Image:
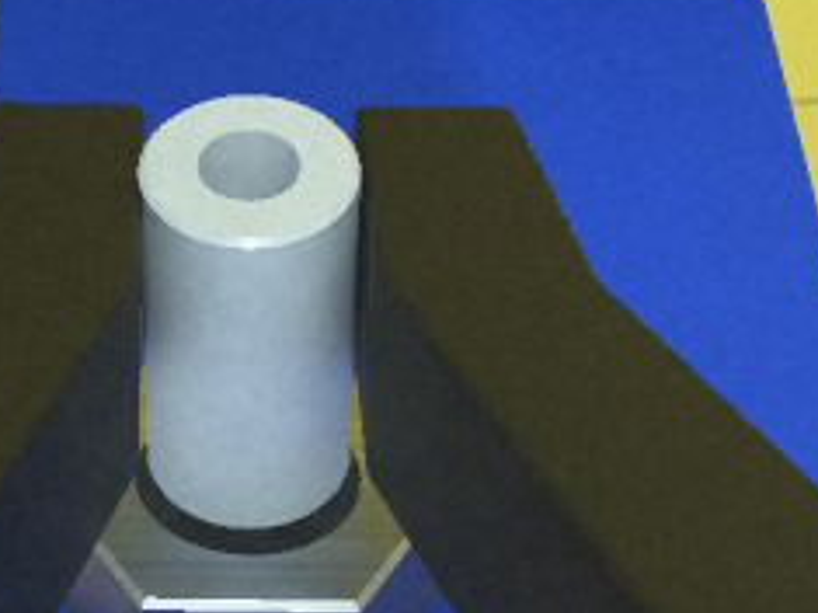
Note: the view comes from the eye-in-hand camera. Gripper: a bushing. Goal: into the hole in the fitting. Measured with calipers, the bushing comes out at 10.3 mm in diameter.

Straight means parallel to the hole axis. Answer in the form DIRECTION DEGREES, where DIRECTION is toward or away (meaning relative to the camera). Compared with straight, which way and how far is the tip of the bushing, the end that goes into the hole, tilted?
away 6
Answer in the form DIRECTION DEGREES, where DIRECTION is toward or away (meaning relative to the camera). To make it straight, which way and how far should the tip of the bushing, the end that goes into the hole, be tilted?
toward 6
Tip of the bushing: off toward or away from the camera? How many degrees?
Away, 6°
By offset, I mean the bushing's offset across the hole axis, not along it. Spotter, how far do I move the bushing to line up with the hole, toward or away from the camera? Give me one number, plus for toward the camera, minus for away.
+1.1 mm
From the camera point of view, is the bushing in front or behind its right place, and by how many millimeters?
Behind, 1.1 mm
